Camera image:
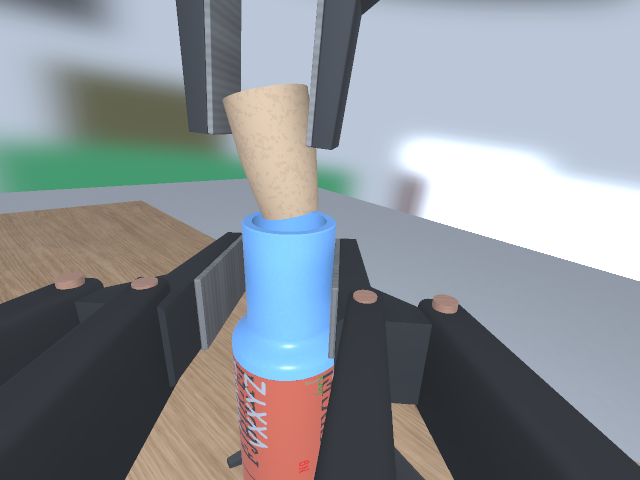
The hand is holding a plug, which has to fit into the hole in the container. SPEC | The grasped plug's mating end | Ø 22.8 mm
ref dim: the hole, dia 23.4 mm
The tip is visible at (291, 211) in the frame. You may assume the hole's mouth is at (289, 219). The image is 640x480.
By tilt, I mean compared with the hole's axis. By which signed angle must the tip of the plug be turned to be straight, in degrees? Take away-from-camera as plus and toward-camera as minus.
+3°
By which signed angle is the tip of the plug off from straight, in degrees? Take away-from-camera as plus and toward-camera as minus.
-3°
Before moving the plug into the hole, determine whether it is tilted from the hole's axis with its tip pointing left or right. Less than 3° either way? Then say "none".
right
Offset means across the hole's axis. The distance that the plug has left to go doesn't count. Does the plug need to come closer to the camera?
Yes.
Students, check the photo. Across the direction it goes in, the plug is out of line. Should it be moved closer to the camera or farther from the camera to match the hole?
Closer
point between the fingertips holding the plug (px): (269, 139)
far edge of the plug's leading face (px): (291, 206)
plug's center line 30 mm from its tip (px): (269, 110)
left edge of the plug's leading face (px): (263, 217)
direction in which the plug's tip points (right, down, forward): [0.17, 0.93, 0.33]
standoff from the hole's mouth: 2.1 mm
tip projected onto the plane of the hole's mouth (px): (291, 217)
